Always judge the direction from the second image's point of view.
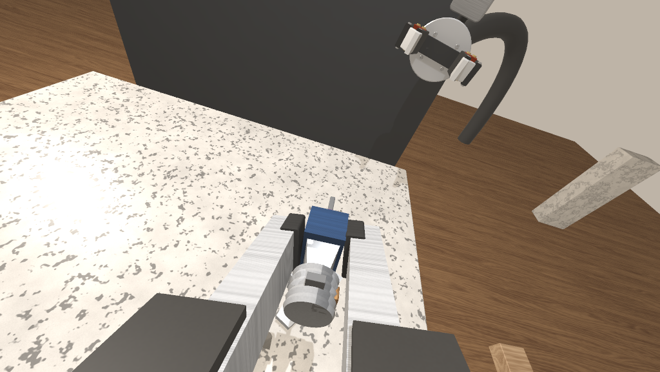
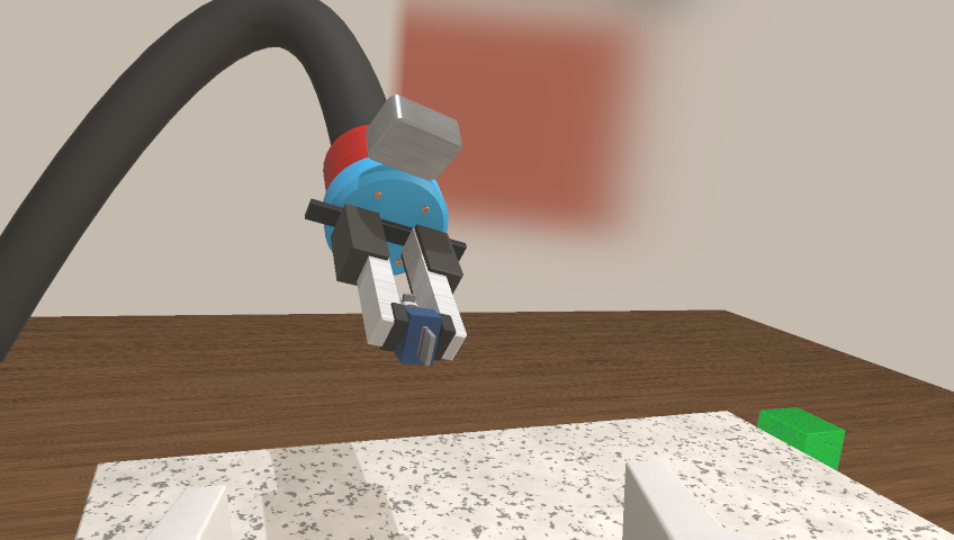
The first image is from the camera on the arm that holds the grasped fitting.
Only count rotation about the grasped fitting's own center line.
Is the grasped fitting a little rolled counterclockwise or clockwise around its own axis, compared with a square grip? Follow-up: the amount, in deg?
counterclockwise, 7°

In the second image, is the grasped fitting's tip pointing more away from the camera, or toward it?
toward
